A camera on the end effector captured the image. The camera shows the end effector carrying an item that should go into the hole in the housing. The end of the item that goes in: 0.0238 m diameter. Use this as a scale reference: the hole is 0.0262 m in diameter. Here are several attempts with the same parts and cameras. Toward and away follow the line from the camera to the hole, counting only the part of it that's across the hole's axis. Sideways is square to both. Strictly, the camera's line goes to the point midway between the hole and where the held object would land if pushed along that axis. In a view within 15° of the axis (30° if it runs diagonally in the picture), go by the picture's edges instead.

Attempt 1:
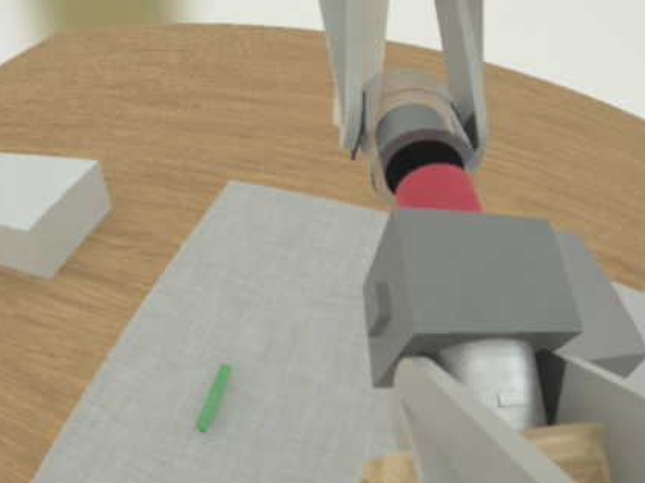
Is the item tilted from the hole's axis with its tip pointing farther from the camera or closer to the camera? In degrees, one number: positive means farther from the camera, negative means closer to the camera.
-10.0
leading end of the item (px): x=434, y=190
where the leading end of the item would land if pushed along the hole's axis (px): x=426, y=166
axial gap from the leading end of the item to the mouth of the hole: 11 mm

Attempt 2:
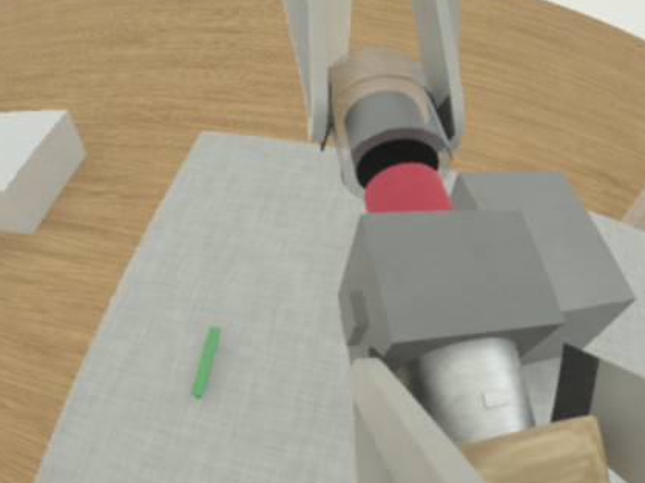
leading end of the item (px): x=402, y=189
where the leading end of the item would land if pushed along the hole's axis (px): x=396, y=168
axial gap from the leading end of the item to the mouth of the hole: 9 mm

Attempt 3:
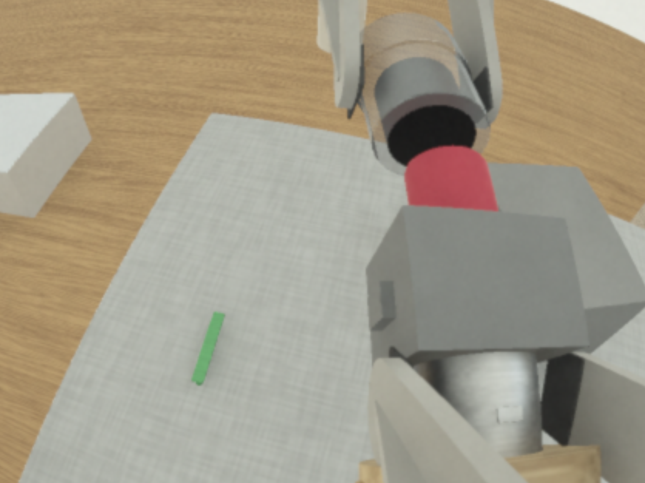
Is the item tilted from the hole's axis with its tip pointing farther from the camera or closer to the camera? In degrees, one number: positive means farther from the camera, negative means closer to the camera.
-8.3
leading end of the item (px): x=445, y=169
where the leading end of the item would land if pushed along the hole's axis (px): x=438, y=147
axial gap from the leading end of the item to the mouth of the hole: 9 mm

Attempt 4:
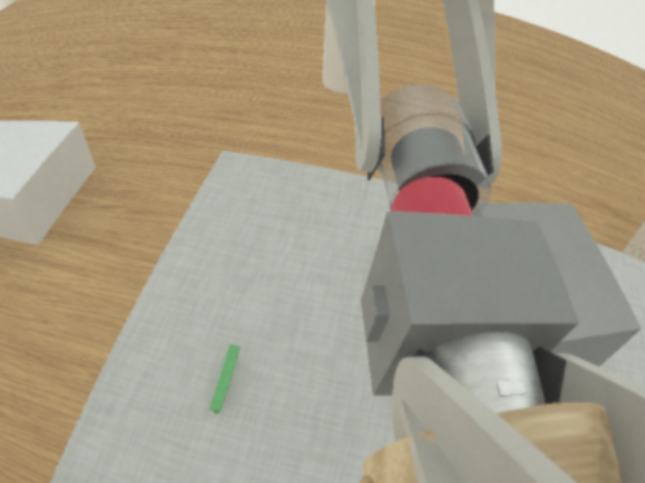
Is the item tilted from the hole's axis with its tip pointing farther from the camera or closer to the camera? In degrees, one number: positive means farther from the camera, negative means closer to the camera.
3.3
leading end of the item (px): x=427, y=204
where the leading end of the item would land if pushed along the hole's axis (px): x=423, y=188
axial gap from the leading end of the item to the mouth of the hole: 7 mm

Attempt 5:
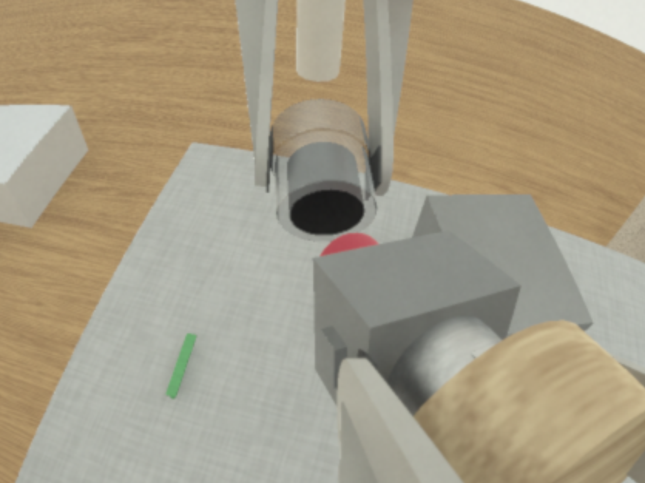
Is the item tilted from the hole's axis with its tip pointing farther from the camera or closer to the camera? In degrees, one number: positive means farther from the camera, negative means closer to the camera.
26.1
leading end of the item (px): x=348, y=264
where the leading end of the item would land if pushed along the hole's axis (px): x=342, y=215
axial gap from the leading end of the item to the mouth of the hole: 20 mm

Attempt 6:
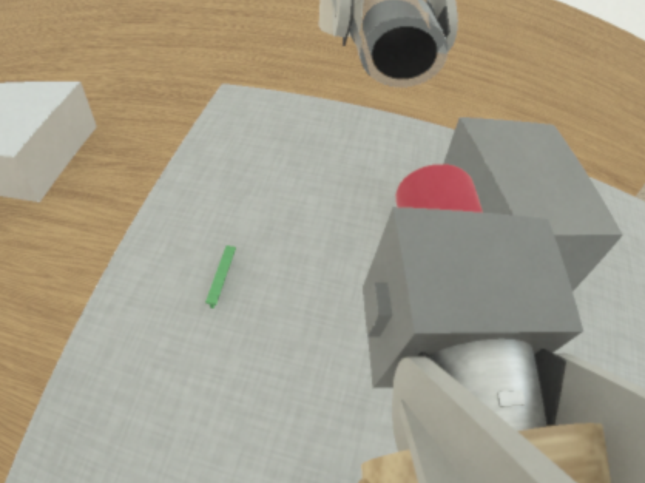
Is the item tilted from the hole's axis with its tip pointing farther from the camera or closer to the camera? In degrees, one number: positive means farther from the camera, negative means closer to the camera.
1.0
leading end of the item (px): x=434, y=190
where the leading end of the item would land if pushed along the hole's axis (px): x=393, y=57
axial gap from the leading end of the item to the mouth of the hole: 68 mm
